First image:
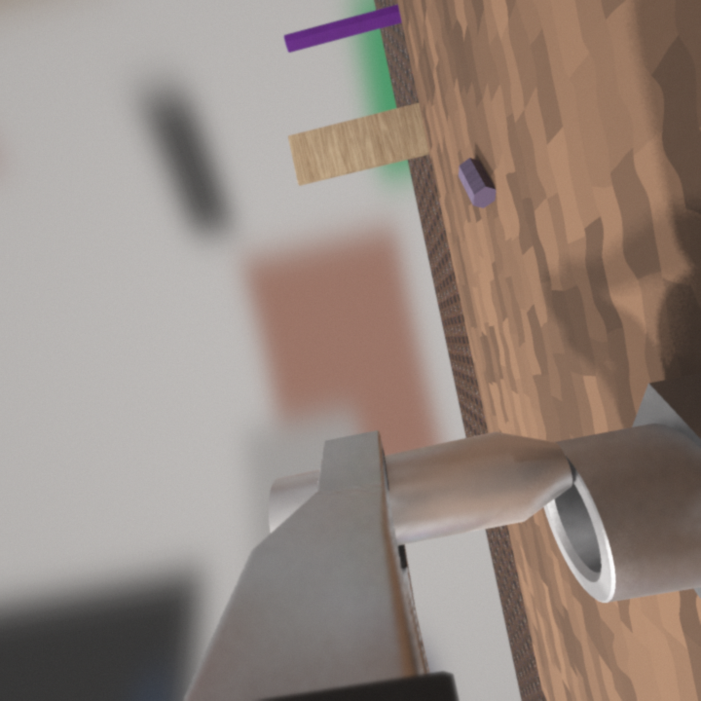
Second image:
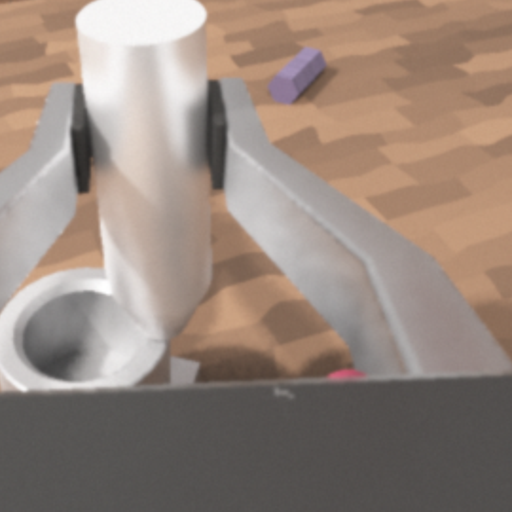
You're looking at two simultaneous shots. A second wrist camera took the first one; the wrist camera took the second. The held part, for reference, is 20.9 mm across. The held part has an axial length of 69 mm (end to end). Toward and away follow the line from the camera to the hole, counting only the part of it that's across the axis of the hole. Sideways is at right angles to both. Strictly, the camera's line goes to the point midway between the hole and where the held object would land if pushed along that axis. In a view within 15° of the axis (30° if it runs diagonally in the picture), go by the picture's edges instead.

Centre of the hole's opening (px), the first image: [568, 517]
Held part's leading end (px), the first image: [560, 464]
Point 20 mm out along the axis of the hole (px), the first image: [488, 531]
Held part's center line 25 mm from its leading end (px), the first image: [456, 485]
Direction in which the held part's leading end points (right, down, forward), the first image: [0.97, -0.23, -0.09]
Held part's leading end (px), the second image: [162, 320]
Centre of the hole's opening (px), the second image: [82, 327]
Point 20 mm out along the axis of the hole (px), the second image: [74, 255]
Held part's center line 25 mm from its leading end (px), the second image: [155, 227]
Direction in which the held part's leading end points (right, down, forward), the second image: [0.04, 0.84, 0.54]
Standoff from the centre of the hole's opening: 1.2 mm
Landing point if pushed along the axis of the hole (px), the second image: [162, 324]
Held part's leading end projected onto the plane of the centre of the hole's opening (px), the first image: [566, 463]
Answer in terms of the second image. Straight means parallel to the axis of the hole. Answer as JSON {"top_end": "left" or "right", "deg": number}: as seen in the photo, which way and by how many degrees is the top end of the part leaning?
{"top_end": "left", "deg": 2}
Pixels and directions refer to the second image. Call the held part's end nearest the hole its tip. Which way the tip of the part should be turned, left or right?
It should be turned to the left.
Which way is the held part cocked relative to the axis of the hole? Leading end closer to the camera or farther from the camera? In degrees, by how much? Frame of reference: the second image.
1 degree closer
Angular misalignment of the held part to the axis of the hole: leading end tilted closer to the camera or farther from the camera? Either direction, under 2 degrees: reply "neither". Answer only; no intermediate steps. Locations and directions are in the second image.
neither
